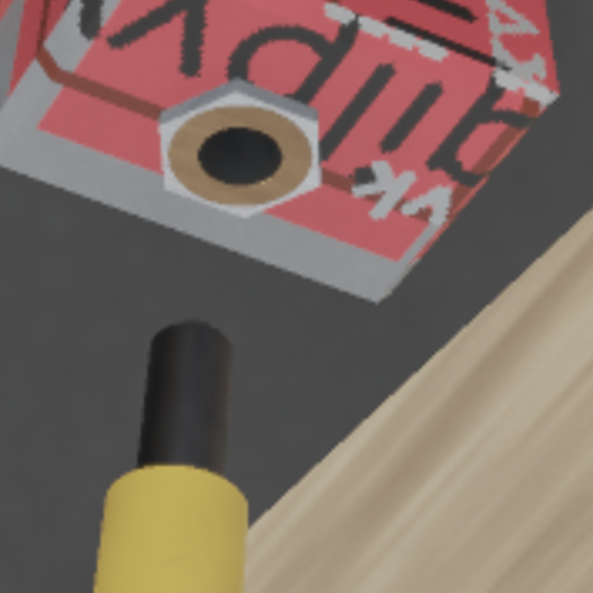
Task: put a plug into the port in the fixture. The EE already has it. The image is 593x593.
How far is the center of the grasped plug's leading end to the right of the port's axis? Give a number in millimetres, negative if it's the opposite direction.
-2.8
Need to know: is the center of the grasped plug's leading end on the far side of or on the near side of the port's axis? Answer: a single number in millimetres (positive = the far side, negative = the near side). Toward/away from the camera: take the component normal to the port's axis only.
-1.2
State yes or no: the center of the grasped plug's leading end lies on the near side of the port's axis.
yes
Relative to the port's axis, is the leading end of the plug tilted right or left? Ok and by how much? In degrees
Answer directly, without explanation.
2 degrees right
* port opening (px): [240, 156]
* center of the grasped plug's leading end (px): [193, 337]
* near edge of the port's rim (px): [241, 126]
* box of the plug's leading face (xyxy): [164, 319, 221, 355]
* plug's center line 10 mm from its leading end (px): [178, 490]
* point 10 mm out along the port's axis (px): [236, 276]
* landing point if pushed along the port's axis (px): [203, 143]
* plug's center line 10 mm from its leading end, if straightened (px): [185, 487]
